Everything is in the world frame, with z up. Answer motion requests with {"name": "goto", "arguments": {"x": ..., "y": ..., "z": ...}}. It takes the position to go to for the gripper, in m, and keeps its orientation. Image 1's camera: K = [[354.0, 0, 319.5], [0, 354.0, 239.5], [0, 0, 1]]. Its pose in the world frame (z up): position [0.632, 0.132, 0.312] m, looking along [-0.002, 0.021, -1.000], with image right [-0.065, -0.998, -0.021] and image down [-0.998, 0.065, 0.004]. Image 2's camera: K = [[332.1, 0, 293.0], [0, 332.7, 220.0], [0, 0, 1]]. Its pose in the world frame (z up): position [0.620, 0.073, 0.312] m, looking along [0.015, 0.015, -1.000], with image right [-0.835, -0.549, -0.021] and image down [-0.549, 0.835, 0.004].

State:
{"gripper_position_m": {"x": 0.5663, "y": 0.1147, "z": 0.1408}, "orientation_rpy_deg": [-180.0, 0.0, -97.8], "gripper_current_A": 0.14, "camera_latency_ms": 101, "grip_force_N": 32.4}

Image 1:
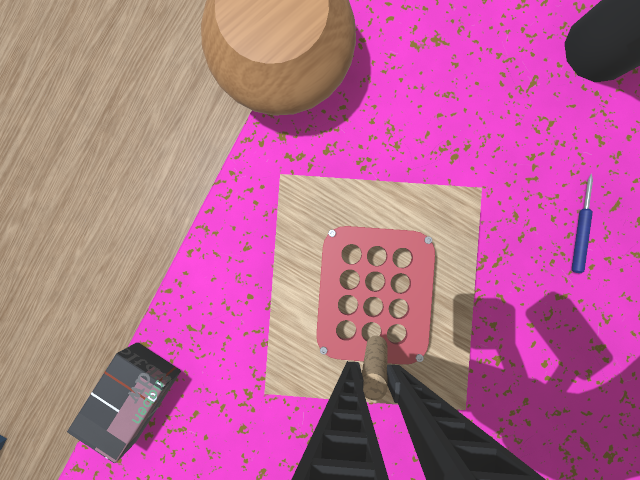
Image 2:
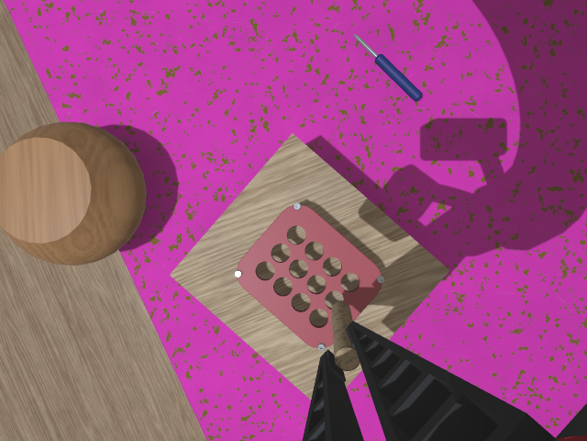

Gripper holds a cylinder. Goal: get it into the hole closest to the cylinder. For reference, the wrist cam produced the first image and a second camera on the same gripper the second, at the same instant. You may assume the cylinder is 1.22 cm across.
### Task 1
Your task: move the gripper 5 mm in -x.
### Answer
{"name": "goto", "arguments": {"x": 0.5613, "y": 0.1147, "z": 0.1408}}
